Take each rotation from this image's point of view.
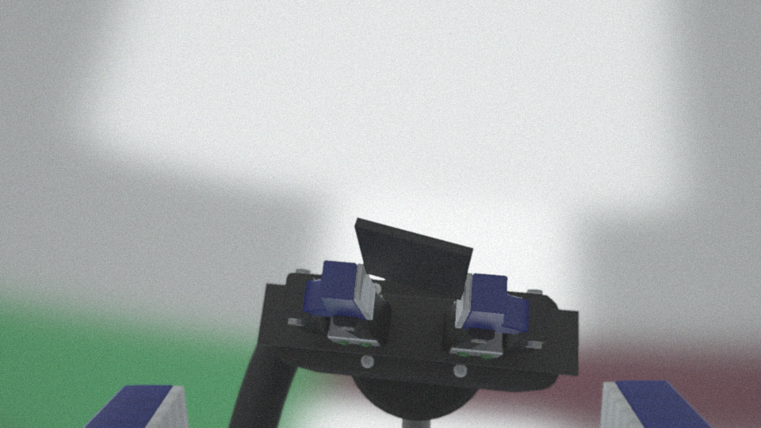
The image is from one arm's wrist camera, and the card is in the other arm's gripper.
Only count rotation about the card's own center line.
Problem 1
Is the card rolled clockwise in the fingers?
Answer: Yes
